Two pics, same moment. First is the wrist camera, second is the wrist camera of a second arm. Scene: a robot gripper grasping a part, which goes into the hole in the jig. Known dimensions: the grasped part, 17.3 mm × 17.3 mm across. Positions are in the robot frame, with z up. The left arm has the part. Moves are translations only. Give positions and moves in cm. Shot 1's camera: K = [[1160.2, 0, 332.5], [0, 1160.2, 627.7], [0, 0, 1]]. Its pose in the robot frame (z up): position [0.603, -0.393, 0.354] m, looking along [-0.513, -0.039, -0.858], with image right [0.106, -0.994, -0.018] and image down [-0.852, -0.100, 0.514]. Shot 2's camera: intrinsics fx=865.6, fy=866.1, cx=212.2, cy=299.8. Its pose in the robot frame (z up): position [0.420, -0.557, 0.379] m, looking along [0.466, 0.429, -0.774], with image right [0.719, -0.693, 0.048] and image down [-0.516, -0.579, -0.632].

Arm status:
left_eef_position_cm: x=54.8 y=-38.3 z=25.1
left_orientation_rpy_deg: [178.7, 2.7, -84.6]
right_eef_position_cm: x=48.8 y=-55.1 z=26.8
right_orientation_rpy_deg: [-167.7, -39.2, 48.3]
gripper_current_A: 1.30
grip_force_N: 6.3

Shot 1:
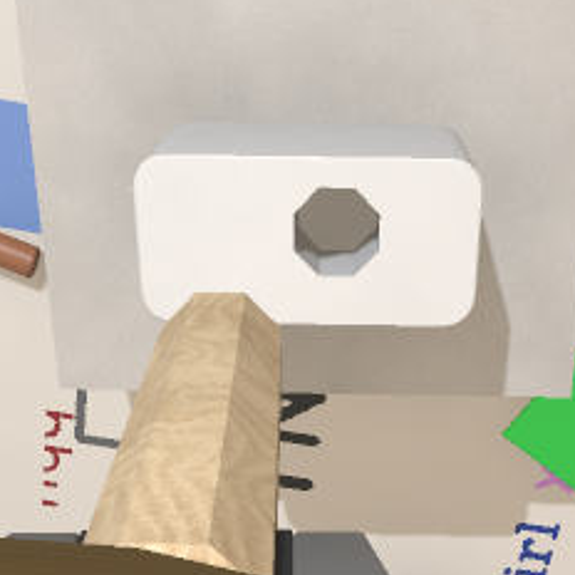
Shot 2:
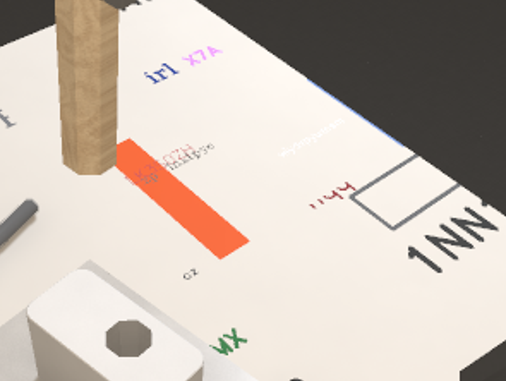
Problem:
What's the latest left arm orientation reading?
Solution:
[178.7, 2.7, -84.6]
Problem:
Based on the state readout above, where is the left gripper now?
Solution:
x=54.8 y=-38.3 z=25.1
